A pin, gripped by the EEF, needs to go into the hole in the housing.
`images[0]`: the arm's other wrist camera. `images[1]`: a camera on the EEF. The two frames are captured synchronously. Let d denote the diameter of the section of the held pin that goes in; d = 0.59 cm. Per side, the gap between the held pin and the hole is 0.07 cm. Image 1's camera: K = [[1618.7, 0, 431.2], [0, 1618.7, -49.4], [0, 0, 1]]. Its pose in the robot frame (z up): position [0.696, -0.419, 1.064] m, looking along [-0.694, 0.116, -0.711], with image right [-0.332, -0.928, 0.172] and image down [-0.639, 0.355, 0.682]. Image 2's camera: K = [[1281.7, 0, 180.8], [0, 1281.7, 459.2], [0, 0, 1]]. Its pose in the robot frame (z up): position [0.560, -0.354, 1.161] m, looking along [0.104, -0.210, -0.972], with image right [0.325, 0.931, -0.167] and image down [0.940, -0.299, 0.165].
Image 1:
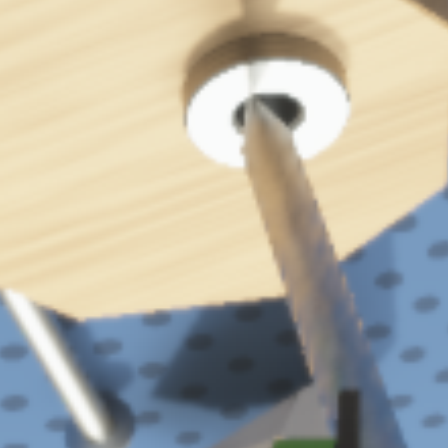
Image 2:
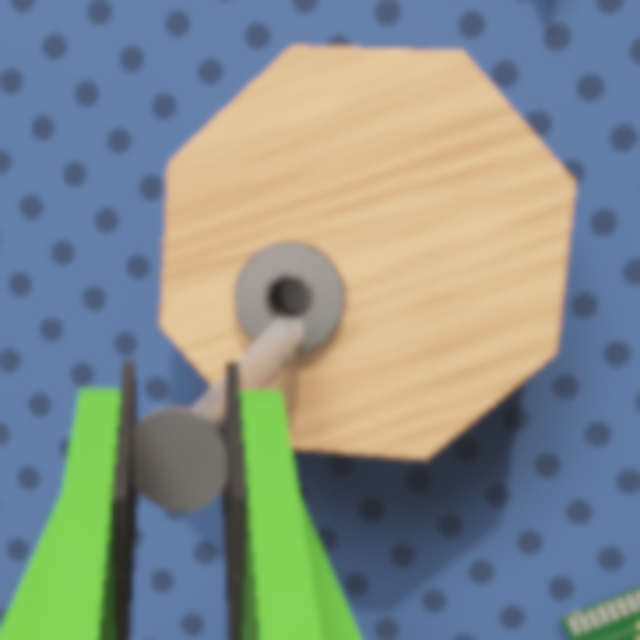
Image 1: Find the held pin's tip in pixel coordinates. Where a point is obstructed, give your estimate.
(251, 97)
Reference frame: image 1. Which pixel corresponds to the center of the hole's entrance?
(268, 116)
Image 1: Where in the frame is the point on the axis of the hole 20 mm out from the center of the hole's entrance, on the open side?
(287, 261)
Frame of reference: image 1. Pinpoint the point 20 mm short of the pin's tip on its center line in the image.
(291, 214)
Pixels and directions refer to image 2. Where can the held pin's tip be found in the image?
(298, 322)
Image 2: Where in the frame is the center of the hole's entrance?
(288, 298)
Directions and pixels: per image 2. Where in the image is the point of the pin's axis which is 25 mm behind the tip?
(263, 361)
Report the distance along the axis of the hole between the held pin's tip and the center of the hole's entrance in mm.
0 mm
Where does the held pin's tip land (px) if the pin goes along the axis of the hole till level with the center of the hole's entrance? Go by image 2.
(298, 322)
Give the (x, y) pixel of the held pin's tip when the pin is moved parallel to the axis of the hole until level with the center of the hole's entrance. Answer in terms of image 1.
(250, 95)
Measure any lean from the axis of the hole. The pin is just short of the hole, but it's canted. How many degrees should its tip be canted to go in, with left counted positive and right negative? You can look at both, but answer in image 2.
+7.4°
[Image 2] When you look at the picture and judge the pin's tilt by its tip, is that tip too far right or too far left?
The tip is too far right.
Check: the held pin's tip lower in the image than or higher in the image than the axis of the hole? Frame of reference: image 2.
lower
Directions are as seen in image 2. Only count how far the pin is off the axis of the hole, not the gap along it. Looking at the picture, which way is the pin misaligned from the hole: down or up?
Down
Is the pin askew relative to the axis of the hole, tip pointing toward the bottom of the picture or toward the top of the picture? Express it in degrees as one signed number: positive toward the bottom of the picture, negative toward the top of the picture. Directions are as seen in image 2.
-10.2
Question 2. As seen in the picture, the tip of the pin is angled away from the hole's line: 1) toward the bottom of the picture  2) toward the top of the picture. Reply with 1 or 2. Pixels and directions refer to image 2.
2
